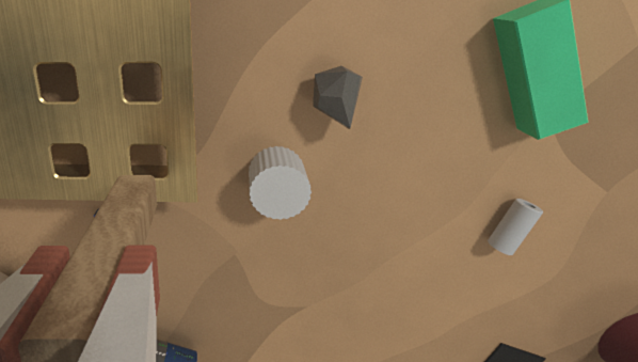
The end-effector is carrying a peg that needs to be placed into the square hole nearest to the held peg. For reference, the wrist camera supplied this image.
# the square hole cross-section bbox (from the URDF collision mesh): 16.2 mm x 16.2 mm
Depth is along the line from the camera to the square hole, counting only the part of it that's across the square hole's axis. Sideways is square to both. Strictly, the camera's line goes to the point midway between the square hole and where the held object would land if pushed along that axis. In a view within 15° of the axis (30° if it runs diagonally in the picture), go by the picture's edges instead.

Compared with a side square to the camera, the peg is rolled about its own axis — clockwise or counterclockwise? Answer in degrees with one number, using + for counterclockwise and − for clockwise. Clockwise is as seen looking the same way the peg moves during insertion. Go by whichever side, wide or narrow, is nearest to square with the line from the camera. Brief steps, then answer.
Across its tip, its midline runs from (118, 192) to (156, 192)
Square to the camera, that would run from (119, 185) to (154, 200)
So it's rolled about 26° counterclockwise
=> 26

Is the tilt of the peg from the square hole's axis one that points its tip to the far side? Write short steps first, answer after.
Tip at (137, 192)
50 mm back along its center line: (98, 278)
If it were straight, that would be at (90, 284)
The difference has a component of 7.8 px to the near side
At about 2.8 px/mm, that's 7.8 / 2.8 = 2.8 mm
Its tail end leans asin(2.8 / 50) = 3° that way, so its tip points to the far side
=> yes

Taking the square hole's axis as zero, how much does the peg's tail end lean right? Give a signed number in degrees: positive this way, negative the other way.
1

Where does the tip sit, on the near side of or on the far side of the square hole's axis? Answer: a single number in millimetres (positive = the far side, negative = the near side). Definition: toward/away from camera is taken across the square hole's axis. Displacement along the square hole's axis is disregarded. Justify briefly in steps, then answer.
Tip at (137, 192), square hole at (148, 162)
Gap along the axis ≈ 17.5 mm
Pushed straight in, it lands at (147, 172)
Its miss has a component of 9.5 px to the far side
Scale that way ≈ 2.01 px/mm
Offset = 9.5 / 2.01 = 4.7 mm
=> 4.7
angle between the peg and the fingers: 0 deg
